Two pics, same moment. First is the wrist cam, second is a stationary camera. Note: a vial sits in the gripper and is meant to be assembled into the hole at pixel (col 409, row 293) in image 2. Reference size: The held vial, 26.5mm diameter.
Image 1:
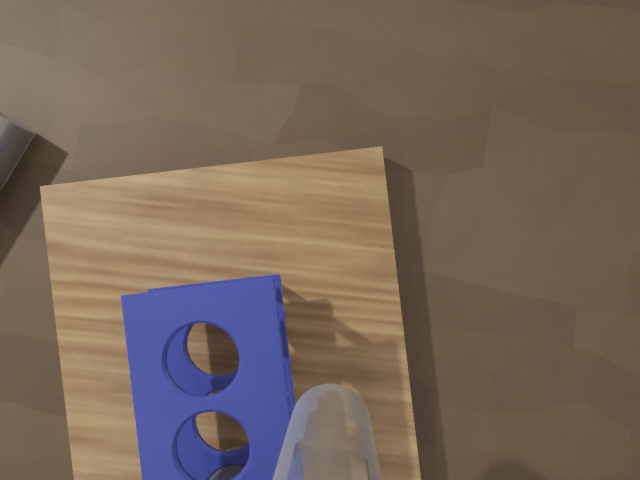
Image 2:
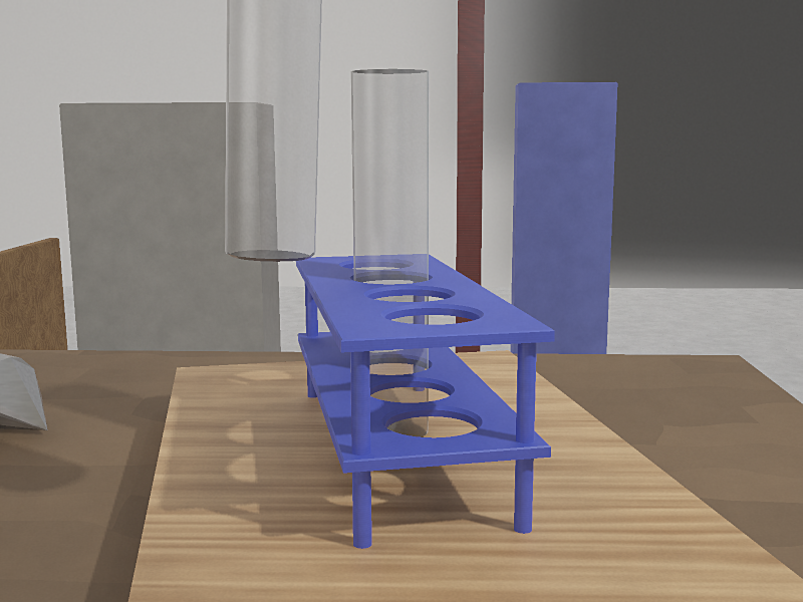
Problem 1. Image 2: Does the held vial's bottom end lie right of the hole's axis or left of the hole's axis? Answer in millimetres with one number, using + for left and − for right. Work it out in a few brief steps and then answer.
Tip at (270, 255), hole at (409, 293)
Gap along the axis ≈ 14.8 mm
Pushed straight in, it lands at (272, 304)
Its miss has a component of 137.4 px left
Scale that way ≈ 3.24 px/mm
Offset = 137.4 / 3.24 = 42.4 mm
Answer: 42.4
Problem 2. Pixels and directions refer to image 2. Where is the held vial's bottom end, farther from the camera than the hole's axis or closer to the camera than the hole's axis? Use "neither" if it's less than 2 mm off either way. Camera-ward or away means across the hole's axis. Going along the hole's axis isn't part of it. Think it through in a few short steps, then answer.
Image 2: tip at (270, 255), hole at (409, 293)
Image 1: tip at (330, 422), hole at (212, 449)
Let g be the gap along the axis, d the offset away from image 2's camera, and s the offset to the right in image 2
s ≈ -42.4 mm
In image 2 it looks 11.3 mm out along the axis: 0.98 g + 0.18 d + 0.01 s = 11.3
In image 1 it looks -24.2 mm out along the axis: 0.39 g + 0.82 d + 0.41 s = -24.2
Solving: g = 14.8 mm, d = -15.3 mm
Answer: Closer
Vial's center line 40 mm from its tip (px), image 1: (328, 471)
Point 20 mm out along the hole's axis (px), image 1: (200, 472)
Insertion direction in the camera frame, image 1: [0.00, 0.00, 1.00]
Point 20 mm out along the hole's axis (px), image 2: (409, 230)
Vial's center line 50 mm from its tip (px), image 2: (273, 82)
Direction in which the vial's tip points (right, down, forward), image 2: [-0.04, 0.98, 0.19]
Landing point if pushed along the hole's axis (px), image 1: (329, 409)
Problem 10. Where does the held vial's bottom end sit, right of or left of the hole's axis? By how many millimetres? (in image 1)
Right, 37.9 mm
